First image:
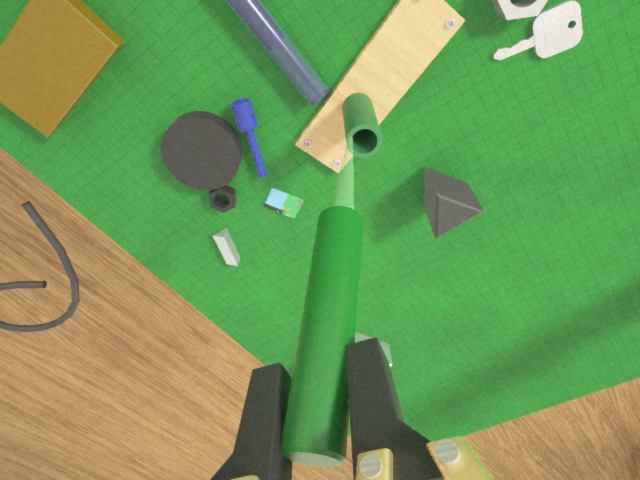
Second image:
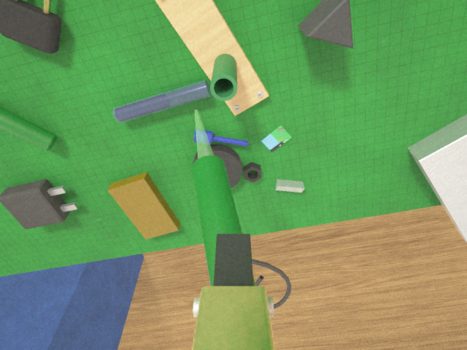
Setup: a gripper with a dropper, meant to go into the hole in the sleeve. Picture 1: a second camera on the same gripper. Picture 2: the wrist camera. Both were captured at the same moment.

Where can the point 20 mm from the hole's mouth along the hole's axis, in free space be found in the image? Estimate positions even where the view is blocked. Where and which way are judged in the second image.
[222, 100]
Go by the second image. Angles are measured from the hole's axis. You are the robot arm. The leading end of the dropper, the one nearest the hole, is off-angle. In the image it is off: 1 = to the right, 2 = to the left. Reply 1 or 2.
2
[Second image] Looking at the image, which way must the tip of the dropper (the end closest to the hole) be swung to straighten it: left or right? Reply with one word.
right
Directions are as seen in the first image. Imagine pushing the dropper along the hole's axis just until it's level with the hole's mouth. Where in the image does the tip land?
[347, 115]
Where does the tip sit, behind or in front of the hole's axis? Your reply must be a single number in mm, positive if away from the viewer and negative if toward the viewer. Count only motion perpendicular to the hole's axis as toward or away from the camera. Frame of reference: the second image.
6
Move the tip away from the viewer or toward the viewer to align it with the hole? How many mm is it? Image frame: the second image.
6 mm toward
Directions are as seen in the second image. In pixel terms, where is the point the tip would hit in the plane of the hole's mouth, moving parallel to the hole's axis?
[200, 92]
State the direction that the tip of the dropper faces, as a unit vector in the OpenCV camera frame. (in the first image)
[0.12, -0.78, 0.62]
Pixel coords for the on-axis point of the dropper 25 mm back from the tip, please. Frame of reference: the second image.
[202, 139]
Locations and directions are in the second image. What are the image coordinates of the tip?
[196, 110]
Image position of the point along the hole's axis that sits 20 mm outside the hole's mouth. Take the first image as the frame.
[368, 159]
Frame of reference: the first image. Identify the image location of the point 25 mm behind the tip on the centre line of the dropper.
[345, 180]
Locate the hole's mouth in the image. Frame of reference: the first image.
[364, 141]
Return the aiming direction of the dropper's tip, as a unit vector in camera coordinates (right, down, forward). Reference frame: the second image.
[-0.20, -0.73, 0.65]
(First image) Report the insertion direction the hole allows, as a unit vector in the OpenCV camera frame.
[0.00, -0.59, 0.81]
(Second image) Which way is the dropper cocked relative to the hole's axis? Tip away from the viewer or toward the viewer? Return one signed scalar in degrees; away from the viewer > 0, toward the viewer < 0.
-10
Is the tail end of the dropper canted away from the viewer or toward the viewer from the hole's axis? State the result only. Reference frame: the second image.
Away
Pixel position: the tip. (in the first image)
[350, 138]
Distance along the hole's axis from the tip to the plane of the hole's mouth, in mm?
27 mm
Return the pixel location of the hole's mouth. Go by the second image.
[223, 88]
